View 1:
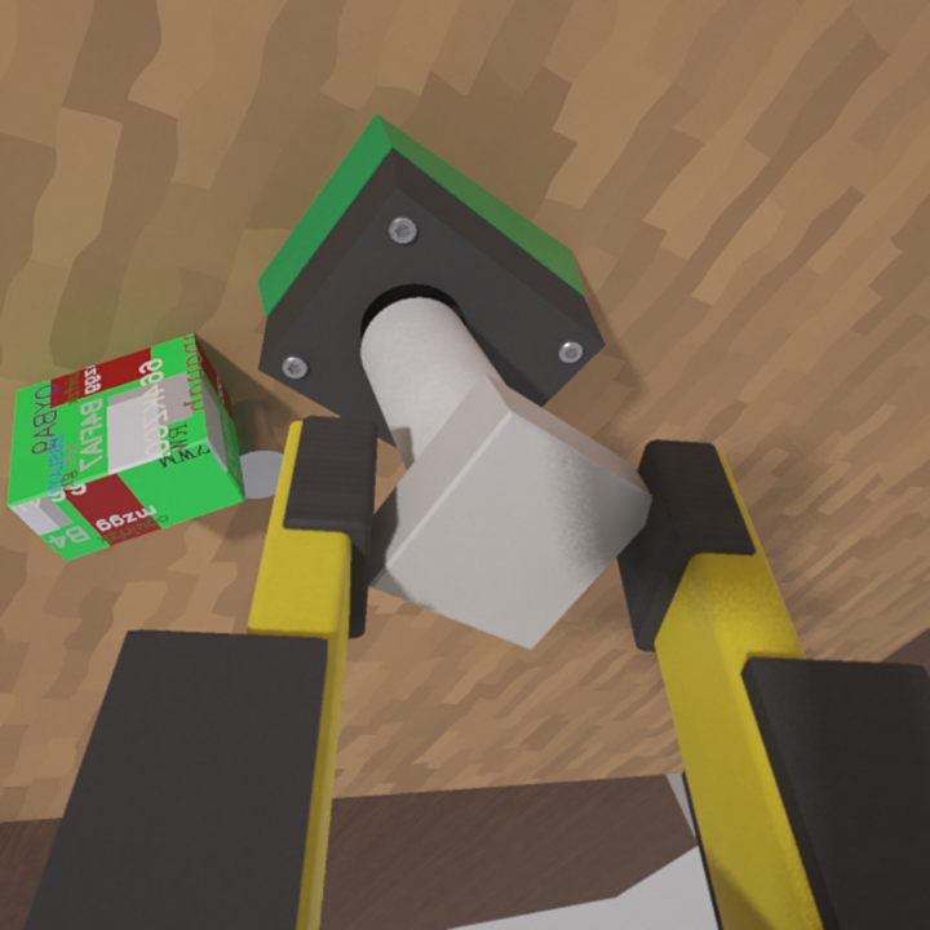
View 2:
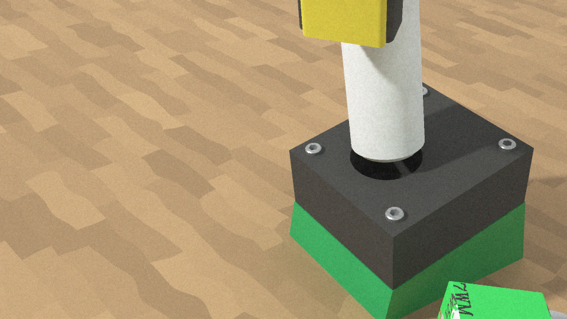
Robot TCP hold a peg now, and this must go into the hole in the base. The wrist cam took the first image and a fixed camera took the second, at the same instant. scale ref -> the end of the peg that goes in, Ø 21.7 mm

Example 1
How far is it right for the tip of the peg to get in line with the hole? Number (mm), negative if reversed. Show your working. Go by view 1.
Tip at [412, 344], hole at [413, 332]
Gap along the axis ≈ 3.8 mm
Pushed straight in, it lands at [411, 335]
Its miss has a component of 2.7 px left
Scale that way ≈ 4.86 px/mm
Offset = 2.7 / 4.86 = 0.6 mm
Answer: 0.6

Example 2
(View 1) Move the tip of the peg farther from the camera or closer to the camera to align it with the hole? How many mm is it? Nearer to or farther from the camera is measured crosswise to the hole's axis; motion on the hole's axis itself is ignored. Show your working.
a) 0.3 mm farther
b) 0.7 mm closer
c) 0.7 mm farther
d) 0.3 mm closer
View 1: tip at [412, 344], hole at [413, 332]
View 2: tip at [388, 147], hole at [386, 155]
Let g be the gap along the axis, d the offset away from view 1's camera, and s the offset to the right in view 1
s ≈ -0.6 mm
In view 1 it looks 2.5 mm out along the axis: 0.5 g + 0.87 d = 2.5
In view 2 it looks 2.4 mm out along the axis: 0.76 g - 0.07 d + 0.65 s = 2.4
Solving: g = 3.7 mm, d = 0.7 mm
Answer: b

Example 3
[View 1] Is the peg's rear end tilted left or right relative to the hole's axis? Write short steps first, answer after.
Tip at [412, 344]
50 mm back along its center line: [486, 480]
If it were straight, that would be at [428, 511]
The difference has a component of 60.4 px right
At about 6.45 px/mm, that's 60.4 / 6.45 = 9.4 mm
Its rear end leans asin(9.4 / 50) = 11° that way, so its tip points left
Answer: Right

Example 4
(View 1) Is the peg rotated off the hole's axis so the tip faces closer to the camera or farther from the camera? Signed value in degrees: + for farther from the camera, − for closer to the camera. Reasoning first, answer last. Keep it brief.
Tip at [412, 344]
50 mm back along its center line: [486, 480]
If it were straight, that would be at [428, 511]
The difference has a component of 19.7 px closer to the camera
At about 4.82 px/mm, that's 19.7 / 4.82 = 4.1 mm
Its rear end leans asin(4.1 / 50) = 5° that way, so its tip points farther from the camera
Answer: 5
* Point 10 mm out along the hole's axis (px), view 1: [416, 358]
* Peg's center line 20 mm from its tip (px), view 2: [383, 86]
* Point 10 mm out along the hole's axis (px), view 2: [385, 129]
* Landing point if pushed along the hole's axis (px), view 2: [388, 157]

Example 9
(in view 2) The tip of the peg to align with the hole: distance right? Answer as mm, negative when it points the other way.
-0.6

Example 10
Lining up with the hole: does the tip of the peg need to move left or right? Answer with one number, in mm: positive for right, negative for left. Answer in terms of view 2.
-0.6
